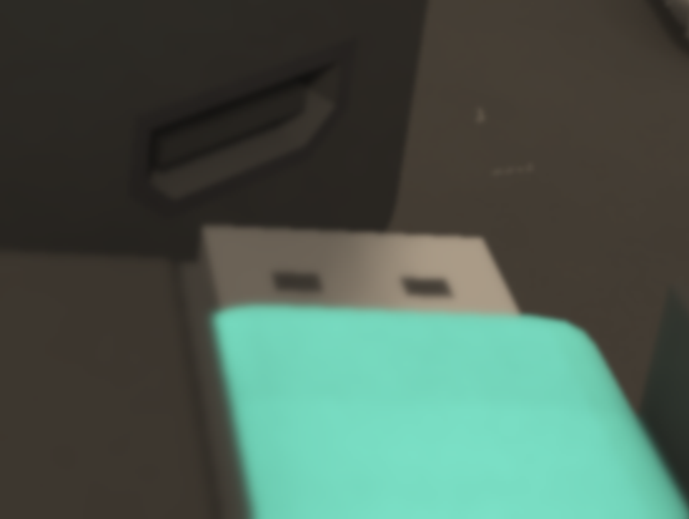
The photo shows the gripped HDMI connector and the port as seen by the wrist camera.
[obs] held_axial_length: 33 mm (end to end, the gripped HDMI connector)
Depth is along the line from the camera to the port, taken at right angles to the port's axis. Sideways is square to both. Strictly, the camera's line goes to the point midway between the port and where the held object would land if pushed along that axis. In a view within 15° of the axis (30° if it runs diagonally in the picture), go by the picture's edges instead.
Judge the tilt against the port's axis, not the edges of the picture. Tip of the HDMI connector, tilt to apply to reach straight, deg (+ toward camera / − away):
28°

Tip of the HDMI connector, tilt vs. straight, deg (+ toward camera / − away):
-28°

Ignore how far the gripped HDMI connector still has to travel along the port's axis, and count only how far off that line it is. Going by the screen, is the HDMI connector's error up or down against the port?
The error is down on the screen.

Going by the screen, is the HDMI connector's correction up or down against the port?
The correction is up on the screen.

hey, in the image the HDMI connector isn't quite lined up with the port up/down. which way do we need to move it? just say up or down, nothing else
up

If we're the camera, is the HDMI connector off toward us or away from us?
toward us

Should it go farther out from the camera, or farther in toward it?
Farther out from the camera, 1.0 mm.

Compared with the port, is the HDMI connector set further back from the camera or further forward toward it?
Further forward

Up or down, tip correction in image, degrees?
Down 21°

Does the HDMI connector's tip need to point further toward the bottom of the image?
Yes
